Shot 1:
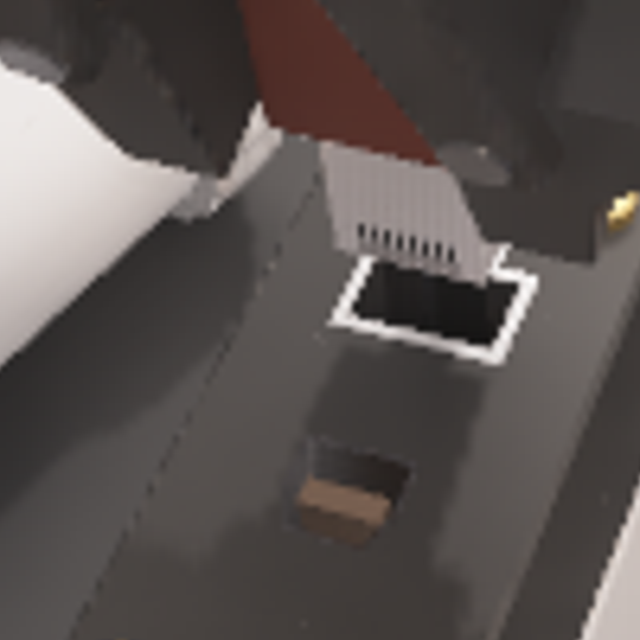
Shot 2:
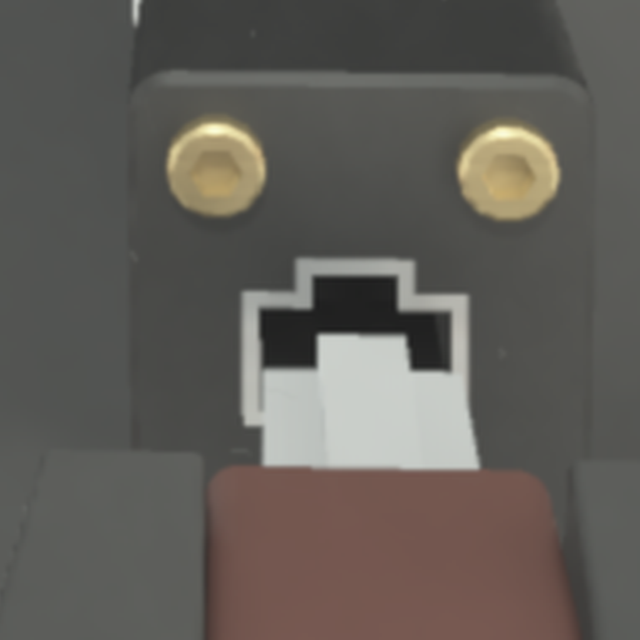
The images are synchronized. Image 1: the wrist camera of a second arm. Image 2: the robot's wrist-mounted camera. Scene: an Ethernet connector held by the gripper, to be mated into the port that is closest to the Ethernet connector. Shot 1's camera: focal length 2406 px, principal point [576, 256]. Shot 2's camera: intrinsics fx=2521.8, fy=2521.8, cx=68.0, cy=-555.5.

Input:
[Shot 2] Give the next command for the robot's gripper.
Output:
It's lined up and straight, so slide it straight in.
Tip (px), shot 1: [426, 236]
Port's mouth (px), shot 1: [435, 299]
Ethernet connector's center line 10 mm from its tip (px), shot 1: [415, 145]
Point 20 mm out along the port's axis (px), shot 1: [411, 121]
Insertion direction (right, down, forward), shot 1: [0.04, 0.64, 0.77]
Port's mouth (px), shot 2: [355, 360]
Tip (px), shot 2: [361, 422]
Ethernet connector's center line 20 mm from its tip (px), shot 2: [382, 624]
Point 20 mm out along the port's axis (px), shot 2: [373, 543]
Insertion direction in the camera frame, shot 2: [0.06, -0.13, 0.99]
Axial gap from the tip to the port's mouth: 7.5 mm
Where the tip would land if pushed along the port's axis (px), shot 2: [355, 359]
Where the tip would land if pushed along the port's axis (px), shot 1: [435, 299]
